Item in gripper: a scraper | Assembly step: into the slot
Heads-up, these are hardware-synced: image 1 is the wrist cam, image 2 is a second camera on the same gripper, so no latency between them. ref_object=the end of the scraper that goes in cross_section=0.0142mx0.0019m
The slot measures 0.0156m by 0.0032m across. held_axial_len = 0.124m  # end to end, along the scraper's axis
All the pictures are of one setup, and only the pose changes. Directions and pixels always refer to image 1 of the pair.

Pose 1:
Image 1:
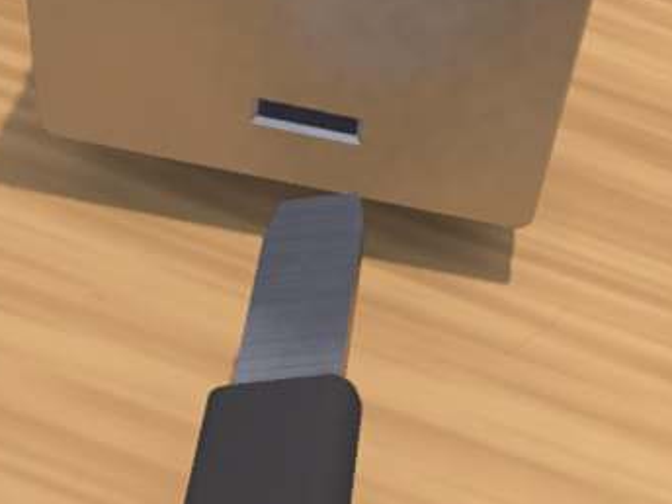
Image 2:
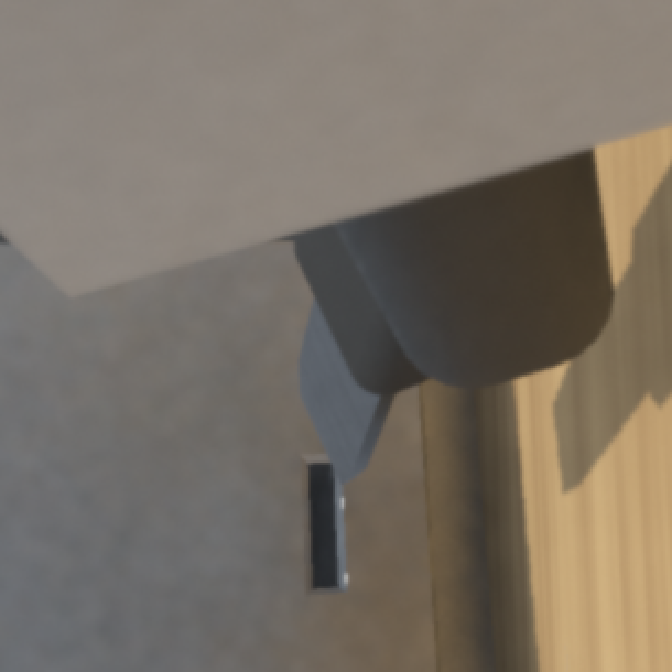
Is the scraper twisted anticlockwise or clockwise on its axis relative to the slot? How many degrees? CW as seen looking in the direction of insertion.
Anticlockwise, 21°

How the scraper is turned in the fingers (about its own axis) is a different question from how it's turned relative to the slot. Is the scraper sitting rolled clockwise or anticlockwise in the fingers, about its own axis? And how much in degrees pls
Anticlockwise, 11°

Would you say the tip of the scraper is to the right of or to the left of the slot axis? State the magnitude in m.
Right, 0.005 m

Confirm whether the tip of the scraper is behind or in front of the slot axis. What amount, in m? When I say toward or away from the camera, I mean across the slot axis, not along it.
In front, 0.002 m

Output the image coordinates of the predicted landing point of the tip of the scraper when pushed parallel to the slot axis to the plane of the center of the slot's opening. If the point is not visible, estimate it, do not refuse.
(342, 119)

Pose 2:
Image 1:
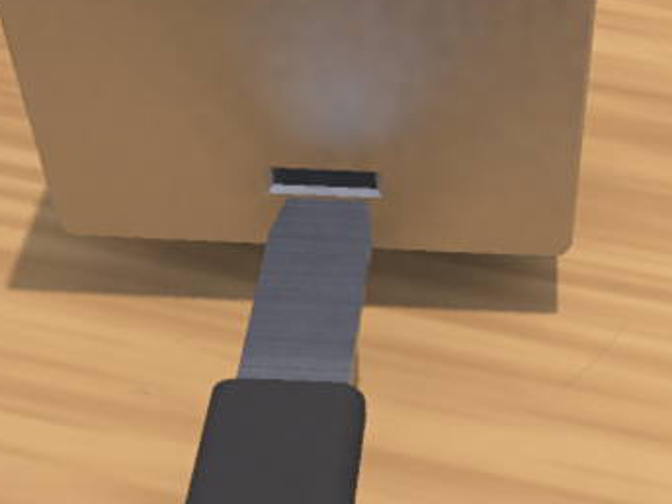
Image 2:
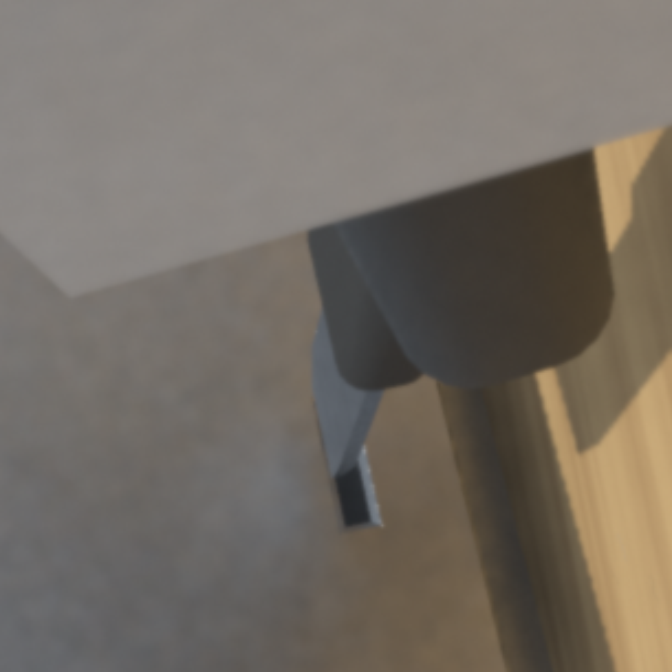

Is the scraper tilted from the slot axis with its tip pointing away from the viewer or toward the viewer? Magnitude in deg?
0°

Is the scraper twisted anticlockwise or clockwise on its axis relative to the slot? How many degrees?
Anticlockwise, 1°

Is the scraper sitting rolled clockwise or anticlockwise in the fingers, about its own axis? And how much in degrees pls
0°

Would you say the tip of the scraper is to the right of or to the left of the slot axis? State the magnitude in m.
Right, 0.001 m

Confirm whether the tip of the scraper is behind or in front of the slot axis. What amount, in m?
In front, 0.003 m

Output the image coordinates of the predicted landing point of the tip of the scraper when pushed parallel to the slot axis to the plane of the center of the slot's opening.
(333, 167)

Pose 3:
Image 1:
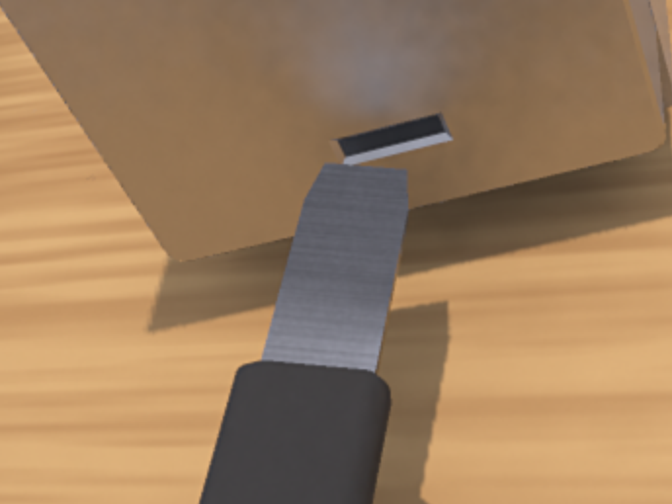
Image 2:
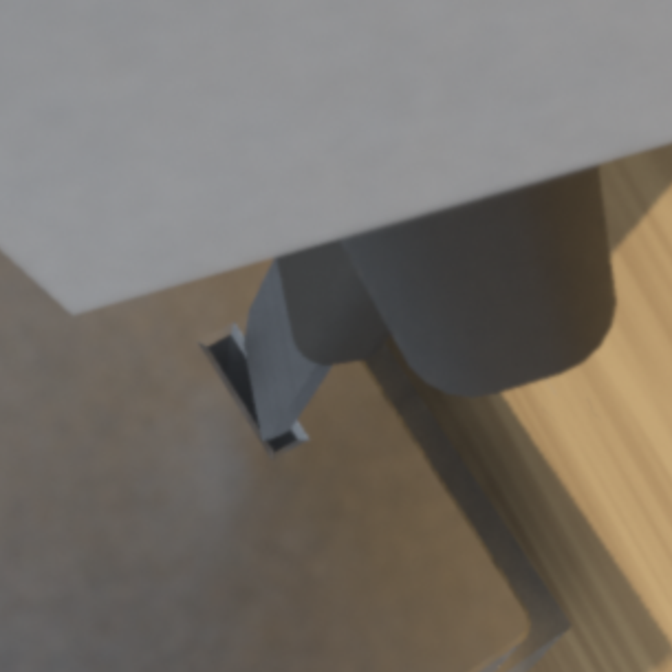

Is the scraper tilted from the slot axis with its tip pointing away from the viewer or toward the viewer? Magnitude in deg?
Toward, 6°

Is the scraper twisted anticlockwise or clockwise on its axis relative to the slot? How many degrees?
Clockwise, 19°

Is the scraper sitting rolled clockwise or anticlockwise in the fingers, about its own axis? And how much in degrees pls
0°

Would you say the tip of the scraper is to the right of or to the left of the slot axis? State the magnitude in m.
Left, 0.003 m

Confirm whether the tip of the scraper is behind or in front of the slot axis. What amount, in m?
0.000 m

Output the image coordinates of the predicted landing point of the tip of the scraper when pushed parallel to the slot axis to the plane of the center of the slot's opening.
(370, 136)

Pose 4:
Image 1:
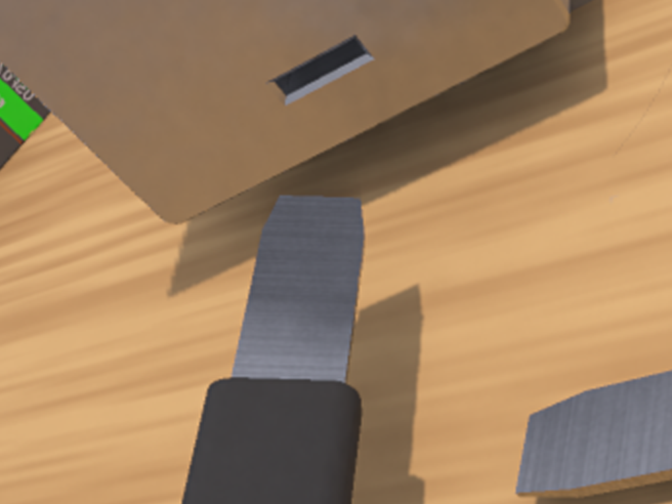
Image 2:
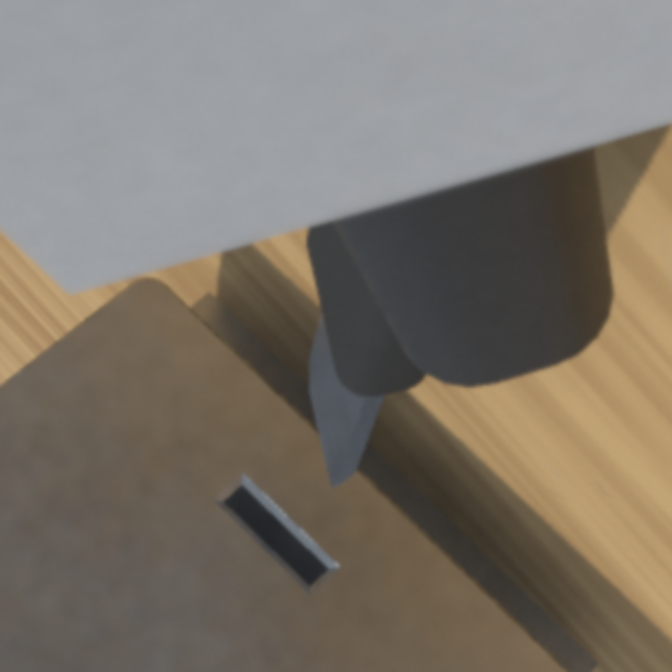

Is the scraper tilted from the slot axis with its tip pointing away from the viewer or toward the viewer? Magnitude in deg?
0°

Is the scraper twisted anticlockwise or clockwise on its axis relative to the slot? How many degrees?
Clockwise, 32°

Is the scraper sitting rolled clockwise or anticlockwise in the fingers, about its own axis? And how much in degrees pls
0°

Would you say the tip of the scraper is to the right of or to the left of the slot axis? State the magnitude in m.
Right, 0.004 m

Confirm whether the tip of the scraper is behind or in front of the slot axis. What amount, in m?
Behind, 0.003 m

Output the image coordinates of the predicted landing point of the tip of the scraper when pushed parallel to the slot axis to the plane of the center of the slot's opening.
(338, 93)

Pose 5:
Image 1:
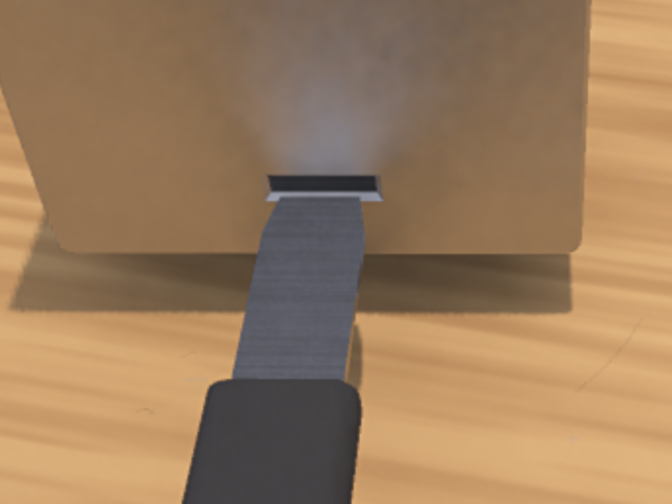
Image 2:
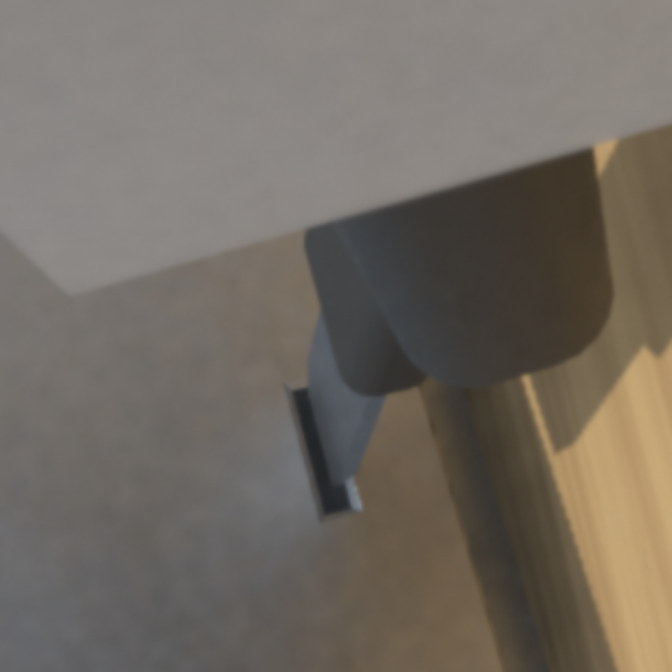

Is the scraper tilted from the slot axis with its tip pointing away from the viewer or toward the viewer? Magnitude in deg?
0°

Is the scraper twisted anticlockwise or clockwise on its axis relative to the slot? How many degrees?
0°

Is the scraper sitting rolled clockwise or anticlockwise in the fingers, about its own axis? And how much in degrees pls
Anticlockwise, 2°

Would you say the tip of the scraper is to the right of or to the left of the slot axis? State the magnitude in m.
0.000 m

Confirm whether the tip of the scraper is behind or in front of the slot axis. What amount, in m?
0.000 m

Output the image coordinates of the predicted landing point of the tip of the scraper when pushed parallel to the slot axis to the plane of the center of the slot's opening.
(322, 187)
